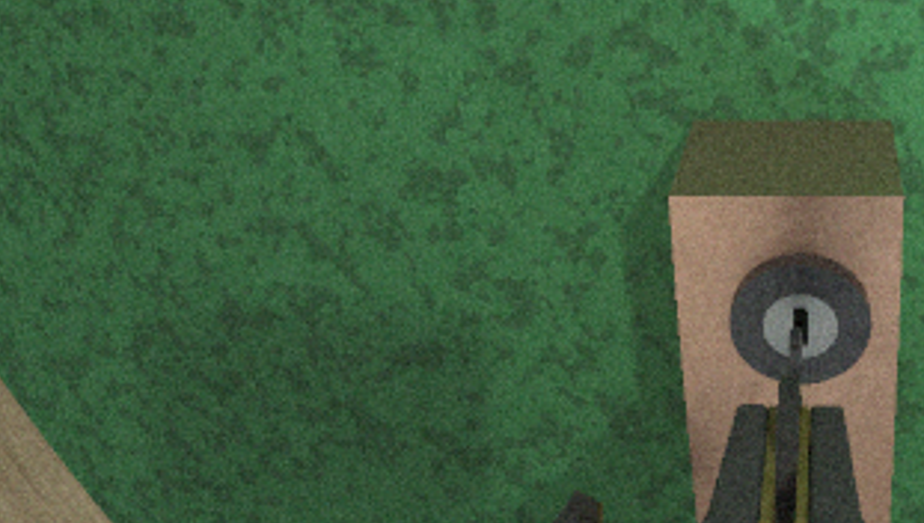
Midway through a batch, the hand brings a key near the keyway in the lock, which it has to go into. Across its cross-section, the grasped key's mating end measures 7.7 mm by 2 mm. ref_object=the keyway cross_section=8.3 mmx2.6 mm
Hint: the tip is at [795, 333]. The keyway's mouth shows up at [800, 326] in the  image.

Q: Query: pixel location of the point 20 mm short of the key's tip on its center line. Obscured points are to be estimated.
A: [792, 407]
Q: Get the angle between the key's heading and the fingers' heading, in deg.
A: 9 degrees
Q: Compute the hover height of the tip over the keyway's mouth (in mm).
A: 3 mm
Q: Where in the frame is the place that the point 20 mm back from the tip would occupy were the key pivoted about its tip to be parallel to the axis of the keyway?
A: [792, 400]
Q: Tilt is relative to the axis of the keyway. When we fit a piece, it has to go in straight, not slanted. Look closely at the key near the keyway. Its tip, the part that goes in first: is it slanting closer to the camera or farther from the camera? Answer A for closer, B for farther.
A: A
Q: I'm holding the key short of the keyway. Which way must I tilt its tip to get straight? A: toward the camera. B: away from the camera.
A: B
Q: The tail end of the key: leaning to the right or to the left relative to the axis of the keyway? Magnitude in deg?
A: 0 degrees
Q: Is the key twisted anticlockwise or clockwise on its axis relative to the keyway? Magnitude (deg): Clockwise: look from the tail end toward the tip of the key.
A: 0 degrees
